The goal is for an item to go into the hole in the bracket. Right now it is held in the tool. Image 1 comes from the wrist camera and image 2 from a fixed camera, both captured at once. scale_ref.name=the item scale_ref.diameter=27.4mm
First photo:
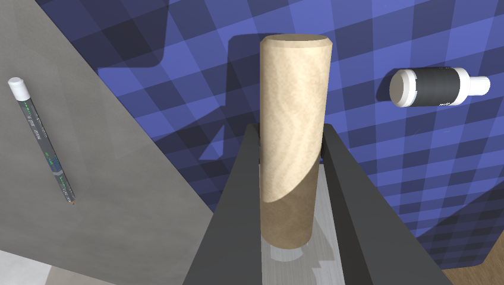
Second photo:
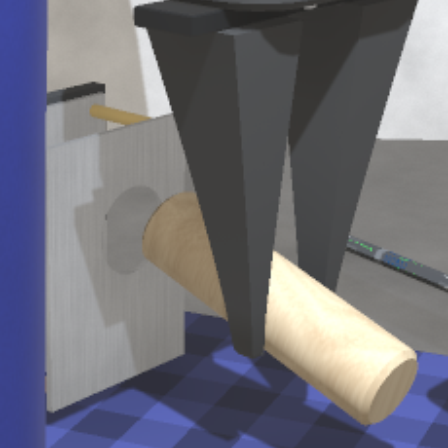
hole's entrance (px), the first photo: [282, 235]
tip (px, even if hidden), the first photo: [285, 231]
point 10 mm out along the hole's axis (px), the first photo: [284, 226]
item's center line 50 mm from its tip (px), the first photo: [290, 149]
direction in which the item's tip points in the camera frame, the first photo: [0.01, 0.89, 0.45]
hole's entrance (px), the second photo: [133, 229]
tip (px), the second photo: [167, 223]
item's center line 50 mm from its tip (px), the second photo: [275, 303]
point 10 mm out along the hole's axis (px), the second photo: [154, 236]
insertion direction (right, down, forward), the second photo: [-0.75, -0.16, 0.65]
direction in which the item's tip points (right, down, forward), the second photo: [-0.71, -0.46, 0.52]
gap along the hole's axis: 16.0 mm
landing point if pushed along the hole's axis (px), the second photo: [133, 213]
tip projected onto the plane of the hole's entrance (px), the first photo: [283, 244]
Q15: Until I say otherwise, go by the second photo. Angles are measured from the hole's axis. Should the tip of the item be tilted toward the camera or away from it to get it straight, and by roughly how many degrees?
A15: Away from the camera, 9°
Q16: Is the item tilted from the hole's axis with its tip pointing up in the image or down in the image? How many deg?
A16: up, 17 degrees
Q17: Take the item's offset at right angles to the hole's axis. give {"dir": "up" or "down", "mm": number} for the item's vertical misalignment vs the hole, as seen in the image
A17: {"dir": "up", "mm": 5.5}
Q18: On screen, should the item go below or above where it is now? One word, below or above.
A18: below
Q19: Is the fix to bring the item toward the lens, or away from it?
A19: Away from the lens, 2.5 mm.
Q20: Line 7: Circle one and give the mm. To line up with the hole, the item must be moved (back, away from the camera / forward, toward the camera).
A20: Back, away from the camera, 2.5 mm
